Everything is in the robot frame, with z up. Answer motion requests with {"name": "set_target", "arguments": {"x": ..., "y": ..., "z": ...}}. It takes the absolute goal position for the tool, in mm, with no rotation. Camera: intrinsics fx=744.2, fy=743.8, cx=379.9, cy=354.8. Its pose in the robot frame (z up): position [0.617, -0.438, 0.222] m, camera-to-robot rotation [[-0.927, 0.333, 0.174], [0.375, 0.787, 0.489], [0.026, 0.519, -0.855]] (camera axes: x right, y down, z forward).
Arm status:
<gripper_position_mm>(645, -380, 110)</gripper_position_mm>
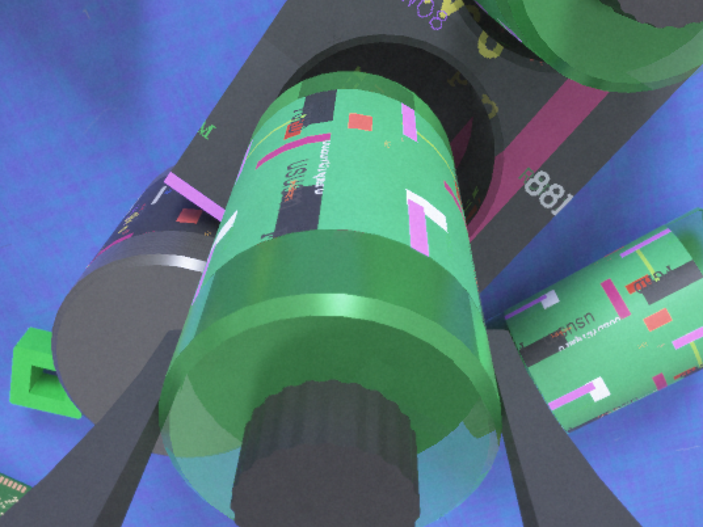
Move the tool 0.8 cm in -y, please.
{"name": "set_target", "arguments": {"x": 645, "y": -388, "z": 110}}
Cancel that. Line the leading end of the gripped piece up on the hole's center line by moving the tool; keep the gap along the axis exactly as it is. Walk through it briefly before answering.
Now at (645, -380, 110)
Move by (-7, 3, 0)
x: 645 - 7 = 638
y: -380 + 3 = -377
z: 110 + 0 = 110
Answer: {"name": "set_target", "arguments": {"x": 638, "y": -377, "z": 110}}
